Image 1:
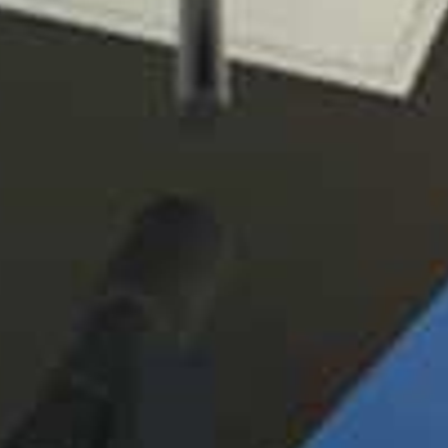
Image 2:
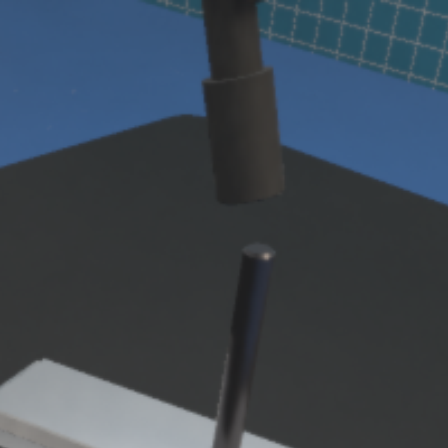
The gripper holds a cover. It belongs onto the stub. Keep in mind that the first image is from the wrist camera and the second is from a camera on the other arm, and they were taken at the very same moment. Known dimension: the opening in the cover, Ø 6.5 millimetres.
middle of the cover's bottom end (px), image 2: [250, 195]
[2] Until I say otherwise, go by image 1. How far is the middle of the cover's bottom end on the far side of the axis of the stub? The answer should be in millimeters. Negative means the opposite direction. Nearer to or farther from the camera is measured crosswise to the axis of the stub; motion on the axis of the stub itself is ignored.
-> 8.9
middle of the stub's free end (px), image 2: [259, 248]
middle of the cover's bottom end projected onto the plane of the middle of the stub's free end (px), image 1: [183, 178]
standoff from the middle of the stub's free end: 13.1 mm
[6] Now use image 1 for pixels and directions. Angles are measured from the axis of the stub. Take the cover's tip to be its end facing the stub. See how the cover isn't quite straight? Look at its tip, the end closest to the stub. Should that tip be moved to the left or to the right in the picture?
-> Left
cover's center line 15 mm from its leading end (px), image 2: [240, 105]
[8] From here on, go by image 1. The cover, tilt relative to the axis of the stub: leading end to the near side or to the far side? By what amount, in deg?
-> far side, 7°
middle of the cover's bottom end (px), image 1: [183, 242]
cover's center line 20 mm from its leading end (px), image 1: [128, 334]
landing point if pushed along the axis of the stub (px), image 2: [239, 265]
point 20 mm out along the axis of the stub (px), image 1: [204, 213]
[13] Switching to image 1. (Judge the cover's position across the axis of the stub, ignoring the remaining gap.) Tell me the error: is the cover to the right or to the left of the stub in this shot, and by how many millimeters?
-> To the left, 2.3 millimeters
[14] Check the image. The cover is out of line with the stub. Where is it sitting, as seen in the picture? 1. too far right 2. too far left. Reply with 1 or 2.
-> 2
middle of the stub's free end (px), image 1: [202, 114]
